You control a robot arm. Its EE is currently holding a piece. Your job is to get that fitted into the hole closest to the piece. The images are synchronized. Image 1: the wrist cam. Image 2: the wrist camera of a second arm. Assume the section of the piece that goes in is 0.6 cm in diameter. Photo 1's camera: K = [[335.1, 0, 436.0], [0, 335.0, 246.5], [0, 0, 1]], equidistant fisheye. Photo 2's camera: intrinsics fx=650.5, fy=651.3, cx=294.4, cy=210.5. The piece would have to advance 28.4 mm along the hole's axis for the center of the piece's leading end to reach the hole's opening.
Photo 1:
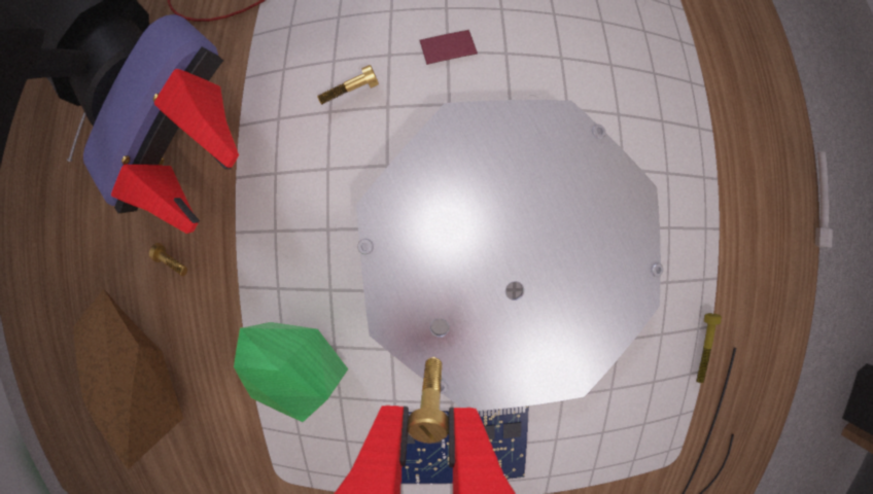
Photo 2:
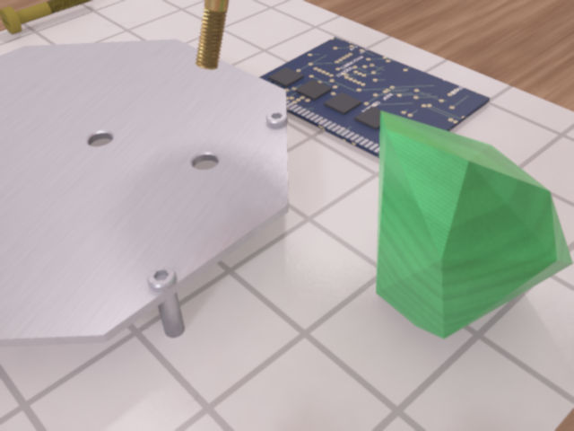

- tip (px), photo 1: (433,363)
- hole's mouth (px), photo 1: (439,327)
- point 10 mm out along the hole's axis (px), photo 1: (439,335)
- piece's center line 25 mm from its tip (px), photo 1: (428,420)
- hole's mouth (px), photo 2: (205,160)
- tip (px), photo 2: (206,65)
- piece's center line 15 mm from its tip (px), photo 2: (216,6)
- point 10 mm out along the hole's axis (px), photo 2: (200,131)
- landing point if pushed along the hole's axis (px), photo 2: (219,156)
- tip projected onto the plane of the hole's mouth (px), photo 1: (436,336)

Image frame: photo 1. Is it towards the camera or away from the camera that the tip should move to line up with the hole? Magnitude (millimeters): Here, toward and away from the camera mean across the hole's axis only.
towards, 4.1 mm

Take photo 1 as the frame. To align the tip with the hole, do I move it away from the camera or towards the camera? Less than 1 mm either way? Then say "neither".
towards

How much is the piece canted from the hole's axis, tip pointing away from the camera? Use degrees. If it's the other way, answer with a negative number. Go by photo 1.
-19

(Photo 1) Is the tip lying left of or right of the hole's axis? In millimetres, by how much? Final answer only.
left, 1.0 mm

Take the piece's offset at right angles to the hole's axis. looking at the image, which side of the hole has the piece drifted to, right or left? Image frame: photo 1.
left

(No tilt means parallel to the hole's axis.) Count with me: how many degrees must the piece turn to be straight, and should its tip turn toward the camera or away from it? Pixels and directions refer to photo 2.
9 degrees, away from the camera.
